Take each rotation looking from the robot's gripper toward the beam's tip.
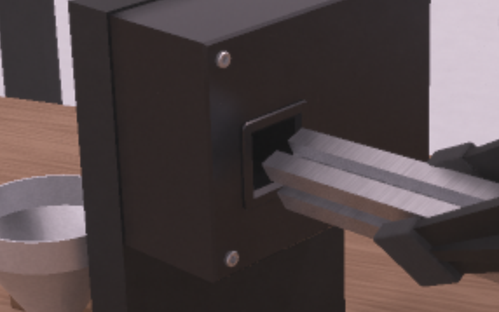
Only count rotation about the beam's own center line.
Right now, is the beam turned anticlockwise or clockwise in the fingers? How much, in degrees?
8° clockwise
